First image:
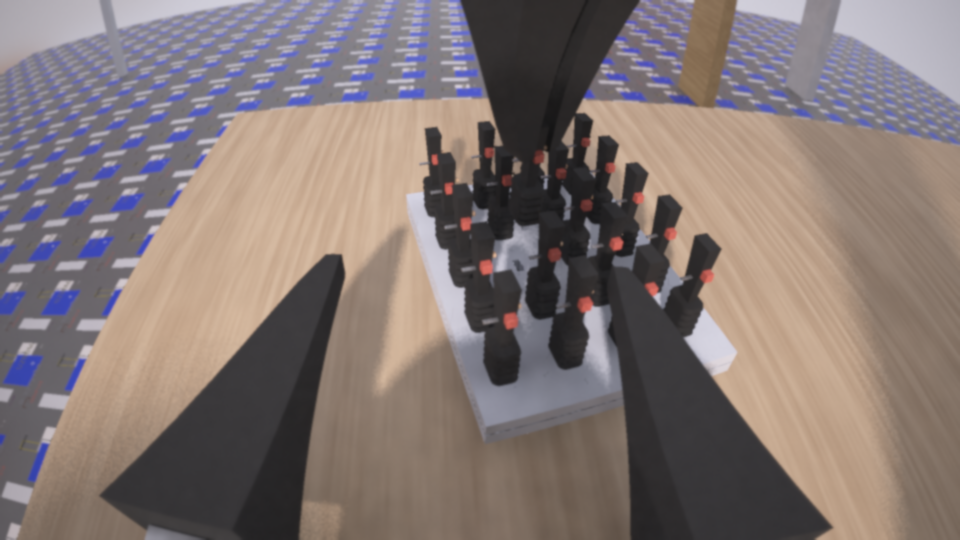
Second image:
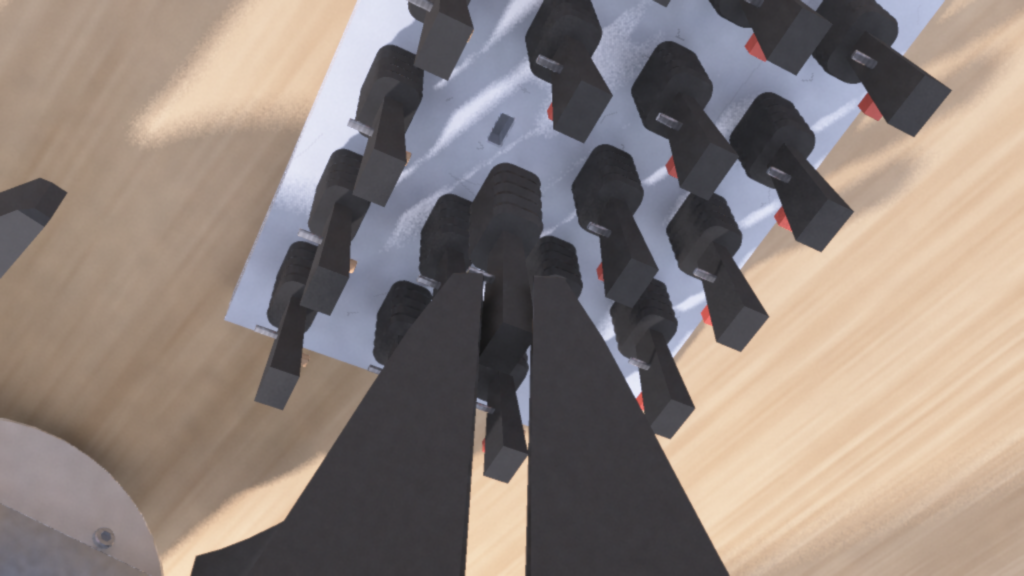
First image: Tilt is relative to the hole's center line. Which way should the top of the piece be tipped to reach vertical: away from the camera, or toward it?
away

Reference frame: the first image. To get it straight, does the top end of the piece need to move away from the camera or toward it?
Away

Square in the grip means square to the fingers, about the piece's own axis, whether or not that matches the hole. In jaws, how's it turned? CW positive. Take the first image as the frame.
+25°

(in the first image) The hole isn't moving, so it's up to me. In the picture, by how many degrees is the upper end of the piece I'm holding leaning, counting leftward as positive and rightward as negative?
-2°

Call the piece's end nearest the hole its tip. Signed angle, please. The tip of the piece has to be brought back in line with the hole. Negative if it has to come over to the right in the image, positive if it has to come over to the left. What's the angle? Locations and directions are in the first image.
-2°
